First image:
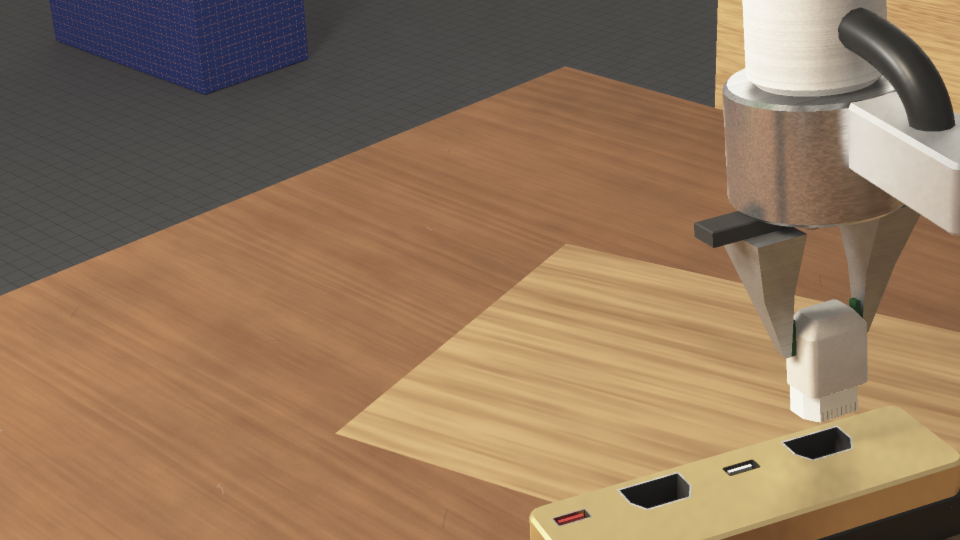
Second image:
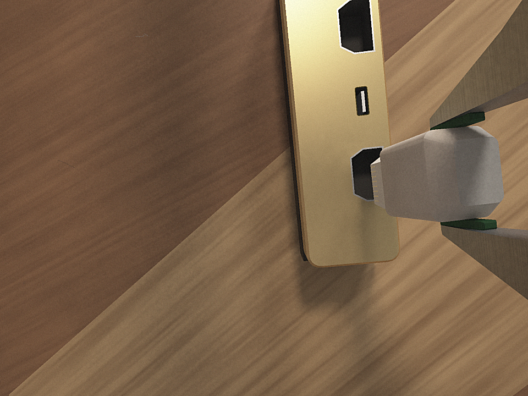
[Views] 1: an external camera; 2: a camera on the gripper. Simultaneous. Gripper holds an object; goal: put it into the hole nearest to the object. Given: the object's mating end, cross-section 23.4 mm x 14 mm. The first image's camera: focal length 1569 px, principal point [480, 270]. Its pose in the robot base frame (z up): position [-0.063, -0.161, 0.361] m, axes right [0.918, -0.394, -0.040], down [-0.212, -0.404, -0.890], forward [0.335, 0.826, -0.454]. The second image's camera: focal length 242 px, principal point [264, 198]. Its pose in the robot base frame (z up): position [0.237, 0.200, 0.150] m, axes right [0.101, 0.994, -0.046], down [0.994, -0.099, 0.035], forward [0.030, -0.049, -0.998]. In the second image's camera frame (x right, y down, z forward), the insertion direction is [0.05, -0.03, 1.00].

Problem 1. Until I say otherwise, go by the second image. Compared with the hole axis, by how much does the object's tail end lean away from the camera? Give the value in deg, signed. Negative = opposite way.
6
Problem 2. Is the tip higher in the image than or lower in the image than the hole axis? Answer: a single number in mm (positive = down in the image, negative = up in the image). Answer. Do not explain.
5
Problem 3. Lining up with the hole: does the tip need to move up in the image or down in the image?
Up
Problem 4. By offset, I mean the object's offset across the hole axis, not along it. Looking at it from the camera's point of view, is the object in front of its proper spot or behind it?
behind
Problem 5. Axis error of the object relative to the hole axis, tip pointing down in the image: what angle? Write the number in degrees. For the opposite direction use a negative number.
2
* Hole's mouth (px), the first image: [820, 444]
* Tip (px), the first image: [828, 409]
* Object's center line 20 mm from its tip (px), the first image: [826, 361]
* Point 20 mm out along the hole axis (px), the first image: [824, 398]
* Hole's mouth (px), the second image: [368, 174]
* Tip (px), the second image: [388, 182]
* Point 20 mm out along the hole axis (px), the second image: [388, 171]
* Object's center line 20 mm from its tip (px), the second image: [421, 178]
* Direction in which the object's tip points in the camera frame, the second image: [-0.05, 0.01, 1.00]
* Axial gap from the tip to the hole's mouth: 12 mm
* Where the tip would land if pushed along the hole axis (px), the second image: [376, 183]
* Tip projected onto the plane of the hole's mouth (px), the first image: [826, 437]
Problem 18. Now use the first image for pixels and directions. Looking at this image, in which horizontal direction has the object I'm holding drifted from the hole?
To the right.
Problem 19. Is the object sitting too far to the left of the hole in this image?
No
